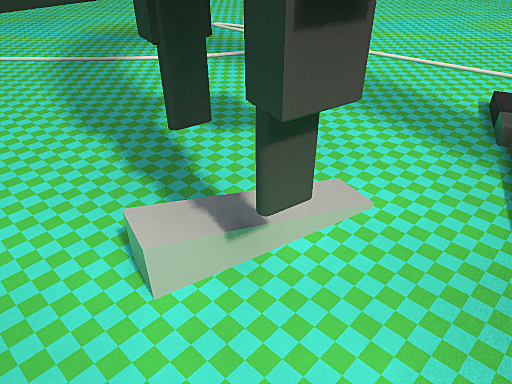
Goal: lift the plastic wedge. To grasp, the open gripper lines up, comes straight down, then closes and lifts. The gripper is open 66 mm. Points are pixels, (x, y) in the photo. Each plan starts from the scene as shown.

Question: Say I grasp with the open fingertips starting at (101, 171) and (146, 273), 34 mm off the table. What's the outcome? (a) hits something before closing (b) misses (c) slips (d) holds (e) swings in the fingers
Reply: b

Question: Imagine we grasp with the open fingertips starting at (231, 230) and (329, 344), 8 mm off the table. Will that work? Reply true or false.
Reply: false

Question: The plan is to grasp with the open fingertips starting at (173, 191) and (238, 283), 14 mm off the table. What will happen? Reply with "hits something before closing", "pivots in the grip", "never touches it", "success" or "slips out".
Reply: success

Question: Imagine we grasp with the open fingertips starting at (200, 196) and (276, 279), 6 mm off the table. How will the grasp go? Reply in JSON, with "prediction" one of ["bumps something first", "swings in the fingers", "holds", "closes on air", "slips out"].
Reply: {"prediction": "holds"}

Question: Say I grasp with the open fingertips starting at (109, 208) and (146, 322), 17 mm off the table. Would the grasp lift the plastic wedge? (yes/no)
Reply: yes

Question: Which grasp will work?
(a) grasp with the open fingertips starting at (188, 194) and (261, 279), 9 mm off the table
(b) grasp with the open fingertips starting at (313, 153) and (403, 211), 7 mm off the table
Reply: (a)

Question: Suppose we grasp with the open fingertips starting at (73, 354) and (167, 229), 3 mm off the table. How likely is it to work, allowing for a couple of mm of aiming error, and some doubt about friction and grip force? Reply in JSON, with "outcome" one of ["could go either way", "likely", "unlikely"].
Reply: {"outcome": "unlikely"}

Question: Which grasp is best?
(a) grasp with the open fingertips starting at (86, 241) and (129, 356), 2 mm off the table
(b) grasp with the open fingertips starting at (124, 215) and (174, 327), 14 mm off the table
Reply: (b)

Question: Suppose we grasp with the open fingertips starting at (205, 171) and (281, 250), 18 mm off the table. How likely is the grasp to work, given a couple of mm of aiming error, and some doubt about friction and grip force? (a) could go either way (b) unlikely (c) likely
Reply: a

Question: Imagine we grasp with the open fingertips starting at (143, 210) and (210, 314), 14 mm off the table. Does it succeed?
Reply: Yes
